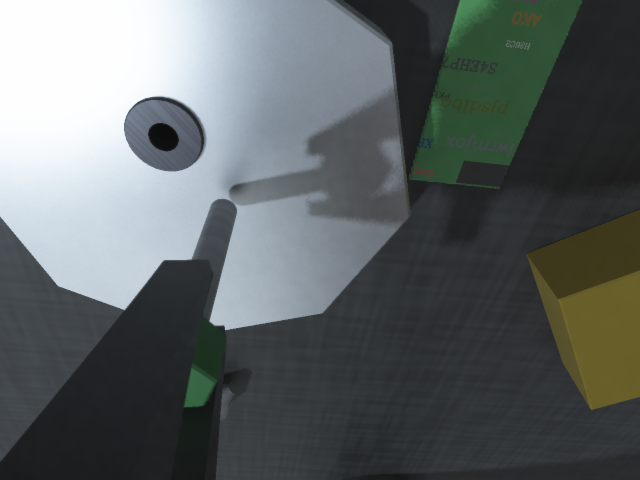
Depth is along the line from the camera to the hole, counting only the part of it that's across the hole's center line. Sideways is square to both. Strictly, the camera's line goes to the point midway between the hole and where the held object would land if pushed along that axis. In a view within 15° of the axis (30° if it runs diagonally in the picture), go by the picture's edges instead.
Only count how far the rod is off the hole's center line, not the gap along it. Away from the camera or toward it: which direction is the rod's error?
Away from the camera.
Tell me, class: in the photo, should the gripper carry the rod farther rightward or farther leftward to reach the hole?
It should carry it farther leftward.
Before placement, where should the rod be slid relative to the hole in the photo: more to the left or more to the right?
It should be slid more to the left.
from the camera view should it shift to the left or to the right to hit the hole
to the left
